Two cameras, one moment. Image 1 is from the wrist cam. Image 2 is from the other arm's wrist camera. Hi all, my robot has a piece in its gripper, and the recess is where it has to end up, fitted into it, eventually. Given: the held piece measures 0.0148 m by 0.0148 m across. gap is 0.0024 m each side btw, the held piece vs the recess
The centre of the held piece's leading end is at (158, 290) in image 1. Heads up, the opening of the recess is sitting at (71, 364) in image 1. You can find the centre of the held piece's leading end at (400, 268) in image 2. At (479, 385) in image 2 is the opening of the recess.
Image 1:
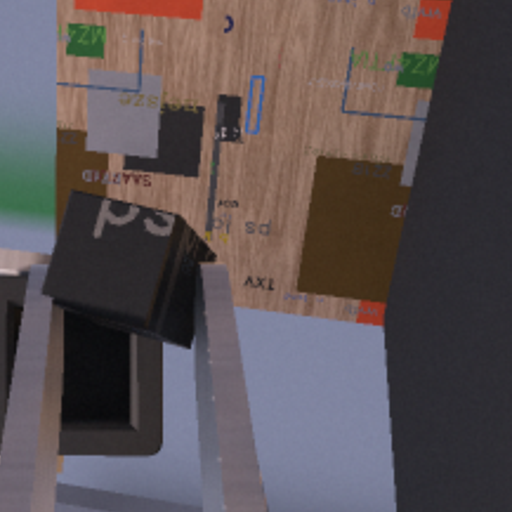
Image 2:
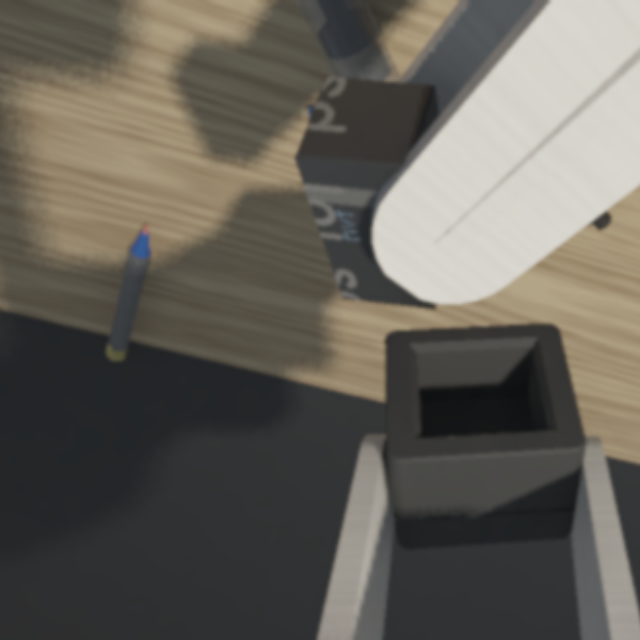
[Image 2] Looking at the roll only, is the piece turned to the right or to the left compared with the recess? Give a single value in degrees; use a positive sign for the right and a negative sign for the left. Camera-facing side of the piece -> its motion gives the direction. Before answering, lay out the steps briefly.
Across its leading end, its midline runs from (355, 263) to (445, 273)
Matched to the recess, that would run from (353, 273) to (446, 263)
So it's rolled about 16° to the left
Answer: -16
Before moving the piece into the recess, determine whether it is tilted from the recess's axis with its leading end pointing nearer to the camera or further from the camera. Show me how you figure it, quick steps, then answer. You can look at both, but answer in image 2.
If it were straight, the piece would be seen about 55° from end-on
It's seen about 41° from end-on
Its back end leans 55 - 41 = 14° nearer to the camera, so its leading end points further from the camera
Answer: further
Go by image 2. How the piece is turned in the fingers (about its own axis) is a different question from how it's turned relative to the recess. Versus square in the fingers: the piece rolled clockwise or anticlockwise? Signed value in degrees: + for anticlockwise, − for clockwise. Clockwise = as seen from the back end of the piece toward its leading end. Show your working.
Across its leading end, its midline runs from (355, 263) to (445, 273)
Square in the fingers, that would run from (353, 274) to (446, 262)
So it's rolled about 17° clockwise
Answer: -17
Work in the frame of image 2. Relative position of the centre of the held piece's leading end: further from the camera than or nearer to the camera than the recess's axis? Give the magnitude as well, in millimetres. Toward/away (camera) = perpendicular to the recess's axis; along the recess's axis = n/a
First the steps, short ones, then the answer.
Leading end at (400, 268), recess at (479, 385)
Gap along the axis ≈ 12.9 mm
Pushed straight in, it lands at (405, 331)
Its miss has a component of 55.5 px further from the camera
Scale that way ≈ 4.04 px/mm
Offset = 55.5 / 4.04 = 13.7 mm
Answer: 13.7 mm further
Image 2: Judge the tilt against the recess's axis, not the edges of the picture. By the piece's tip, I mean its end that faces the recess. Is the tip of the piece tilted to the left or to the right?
The tip is tilted to the right.
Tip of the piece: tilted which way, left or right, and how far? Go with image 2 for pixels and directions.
5° to the right
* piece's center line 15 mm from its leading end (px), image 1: (134, 274)
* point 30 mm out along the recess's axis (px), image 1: (57, 368)
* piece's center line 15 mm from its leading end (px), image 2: (384, 198)
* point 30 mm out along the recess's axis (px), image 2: (481, 218)
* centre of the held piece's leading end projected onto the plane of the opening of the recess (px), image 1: (156, 295)
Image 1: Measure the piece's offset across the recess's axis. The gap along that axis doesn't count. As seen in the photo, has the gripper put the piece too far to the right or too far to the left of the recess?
It has put it too far to the right.
